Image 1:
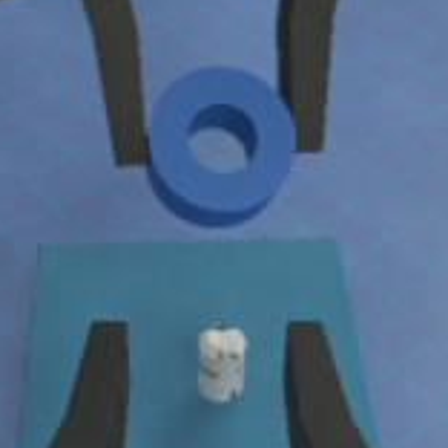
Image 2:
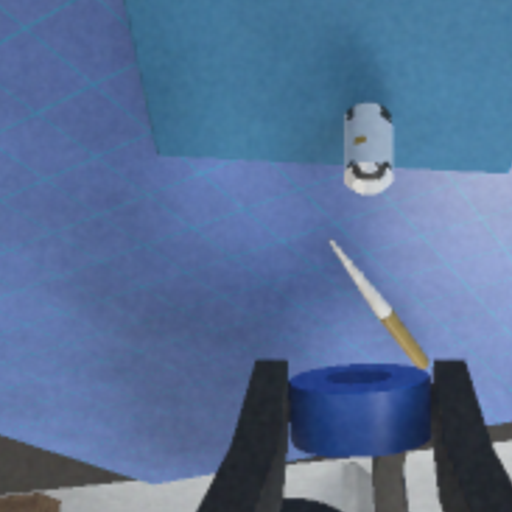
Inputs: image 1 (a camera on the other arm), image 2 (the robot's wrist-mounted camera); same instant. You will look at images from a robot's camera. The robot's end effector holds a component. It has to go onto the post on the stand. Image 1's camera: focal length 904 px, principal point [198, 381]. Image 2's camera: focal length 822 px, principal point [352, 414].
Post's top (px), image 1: [222, 336]
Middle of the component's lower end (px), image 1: [213, 160]
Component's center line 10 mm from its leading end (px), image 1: [221, 141]
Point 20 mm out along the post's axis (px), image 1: [224, 270]
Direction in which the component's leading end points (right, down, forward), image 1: [-0.12, 0.10, 0.99]
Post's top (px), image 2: [368, 185]
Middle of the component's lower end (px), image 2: [358, 376]
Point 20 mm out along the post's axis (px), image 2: [369, 269]
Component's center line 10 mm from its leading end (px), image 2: [361, 428]
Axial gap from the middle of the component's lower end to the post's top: 45 mm
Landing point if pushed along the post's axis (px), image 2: [358, 174]
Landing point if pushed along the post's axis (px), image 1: [210, 324]

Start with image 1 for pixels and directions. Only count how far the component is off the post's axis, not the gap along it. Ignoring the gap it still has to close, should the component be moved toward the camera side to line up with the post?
Yes

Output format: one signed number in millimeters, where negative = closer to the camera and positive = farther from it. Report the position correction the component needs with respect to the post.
-4

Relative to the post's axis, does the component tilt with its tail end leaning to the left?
No

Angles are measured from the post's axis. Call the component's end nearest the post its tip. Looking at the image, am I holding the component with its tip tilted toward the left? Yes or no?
Yes

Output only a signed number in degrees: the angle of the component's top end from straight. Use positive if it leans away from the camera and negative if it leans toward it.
-33.7

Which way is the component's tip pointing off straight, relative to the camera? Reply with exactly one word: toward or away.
away

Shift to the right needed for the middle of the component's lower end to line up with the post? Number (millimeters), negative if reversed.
3

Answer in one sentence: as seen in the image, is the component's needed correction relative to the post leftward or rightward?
Its needed correction is rightward.
